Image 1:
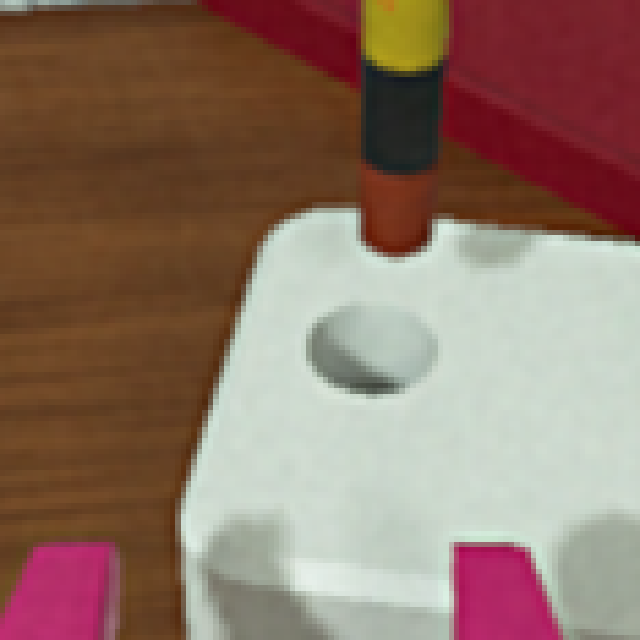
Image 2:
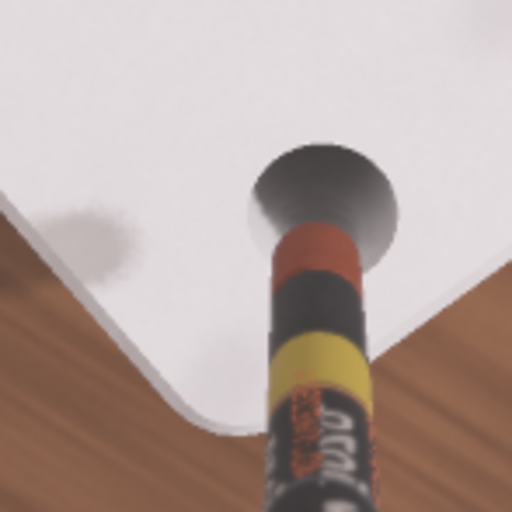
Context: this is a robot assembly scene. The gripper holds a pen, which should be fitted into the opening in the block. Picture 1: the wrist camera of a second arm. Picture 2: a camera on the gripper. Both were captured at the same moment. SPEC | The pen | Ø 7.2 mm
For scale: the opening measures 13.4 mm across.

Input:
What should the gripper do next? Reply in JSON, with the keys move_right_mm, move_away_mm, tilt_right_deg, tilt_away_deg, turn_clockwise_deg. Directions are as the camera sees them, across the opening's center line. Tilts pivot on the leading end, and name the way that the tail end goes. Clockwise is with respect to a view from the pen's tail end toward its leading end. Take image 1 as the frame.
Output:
{"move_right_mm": -1.9, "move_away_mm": 0.9, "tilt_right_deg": 0, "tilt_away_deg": 0, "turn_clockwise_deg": 0}
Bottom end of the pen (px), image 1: (395, 240)
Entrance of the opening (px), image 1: (371, 347)
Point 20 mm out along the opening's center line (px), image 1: (377, 194)
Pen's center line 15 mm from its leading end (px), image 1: (401, 113)
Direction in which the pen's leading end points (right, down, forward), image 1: [-0.04, 0.74, 0.67]
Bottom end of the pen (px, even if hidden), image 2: (316, 259)
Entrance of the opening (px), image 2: (322, 215)
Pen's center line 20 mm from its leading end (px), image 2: (318, 366)
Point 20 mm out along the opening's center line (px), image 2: (325, 306)
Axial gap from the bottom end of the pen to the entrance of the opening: 15 mm
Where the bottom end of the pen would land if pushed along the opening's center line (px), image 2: (314, 193)
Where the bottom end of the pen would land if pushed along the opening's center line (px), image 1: (390, 355)
